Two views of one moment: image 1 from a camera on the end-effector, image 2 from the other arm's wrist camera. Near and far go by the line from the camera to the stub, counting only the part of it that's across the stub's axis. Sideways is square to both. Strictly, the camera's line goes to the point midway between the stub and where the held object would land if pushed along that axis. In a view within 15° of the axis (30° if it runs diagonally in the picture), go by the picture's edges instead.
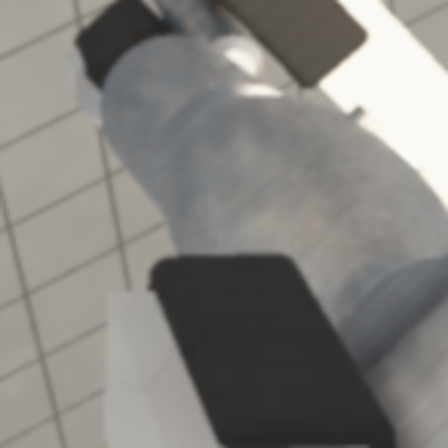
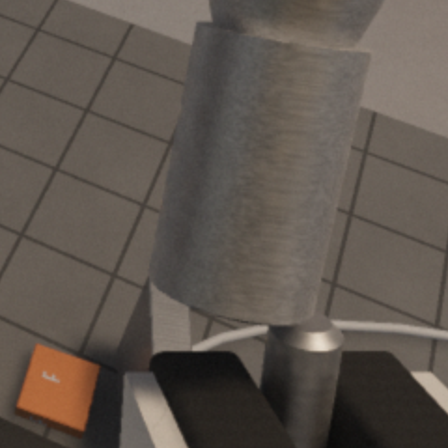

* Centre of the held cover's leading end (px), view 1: (173, 108)
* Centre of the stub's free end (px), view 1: (233, 70)
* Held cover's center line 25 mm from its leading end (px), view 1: (242, 173)
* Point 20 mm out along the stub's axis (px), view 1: (294, 160)
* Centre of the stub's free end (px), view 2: (307, 320)
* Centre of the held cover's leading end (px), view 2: (228, 293)
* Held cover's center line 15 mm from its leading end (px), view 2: (261, 136)
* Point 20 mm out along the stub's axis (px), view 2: (338, 113)
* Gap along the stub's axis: 1.6 mm
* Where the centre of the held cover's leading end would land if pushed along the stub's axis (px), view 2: (226, 309)
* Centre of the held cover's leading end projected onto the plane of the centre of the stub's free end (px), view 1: (169, 101)
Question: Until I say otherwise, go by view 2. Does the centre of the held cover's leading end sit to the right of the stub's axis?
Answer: No
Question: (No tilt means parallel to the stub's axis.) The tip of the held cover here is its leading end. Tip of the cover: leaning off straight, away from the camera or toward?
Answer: Toward
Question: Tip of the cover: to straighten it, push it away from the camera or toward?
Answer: Away
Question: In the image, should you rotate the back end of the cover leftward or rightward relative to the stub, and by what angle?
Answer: Leftward, 4°
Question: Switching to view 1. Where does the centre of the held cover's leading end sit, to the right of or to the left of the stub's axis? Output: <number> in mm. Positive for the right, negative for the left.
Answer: -7.0
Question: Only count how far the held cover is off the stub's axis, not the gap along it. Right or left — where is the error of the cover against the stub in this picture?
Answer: Left
